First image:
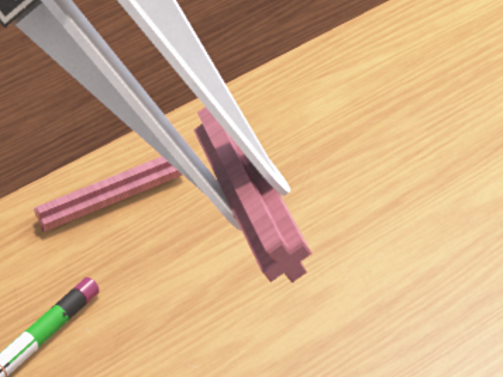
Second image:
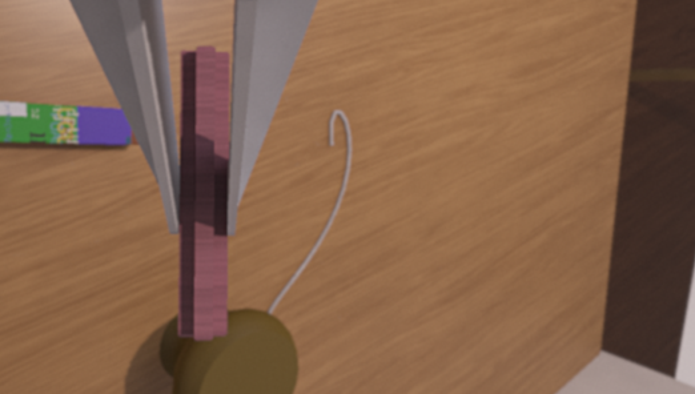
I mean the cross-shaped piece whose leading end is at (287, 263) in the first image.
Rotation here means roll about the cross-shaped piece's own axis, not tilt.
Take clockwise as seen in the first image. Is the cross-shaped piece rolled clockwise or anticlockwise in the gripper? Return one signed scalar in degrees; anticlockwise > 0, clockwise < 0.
-5
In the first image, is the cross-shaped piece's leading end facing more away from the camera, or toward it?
Toward
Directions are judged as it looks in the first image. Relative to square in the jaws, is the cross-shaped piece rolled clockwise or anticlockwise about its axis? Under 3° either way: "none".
Clockwise
